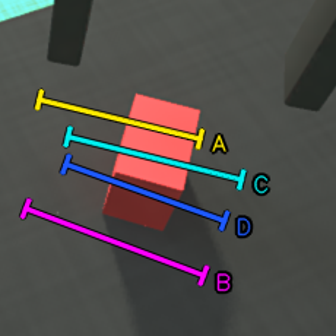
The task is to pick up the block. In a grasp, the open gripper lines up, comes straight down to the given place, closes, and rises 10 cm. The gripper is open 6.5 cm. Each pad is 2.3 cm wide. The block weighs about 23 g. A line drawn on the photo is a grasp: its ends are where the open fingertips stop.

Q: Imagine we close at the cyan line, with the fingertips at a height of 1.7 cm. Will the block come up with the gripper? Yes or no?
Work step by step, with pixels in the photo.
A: Open fingertips: [68, 136] and [241, 179]
Way in: clear.
The fingers overlap it by 1.5 cm from their tips.
Width at the pads: 2.3 cm
Once gripped, the pads press on it head-on.
Weight: about 23 g
Center of mass: [149, 163], 0.2 cm horizontally from the middle of where it's gripped
The pads can hold that.
Answer: Yes
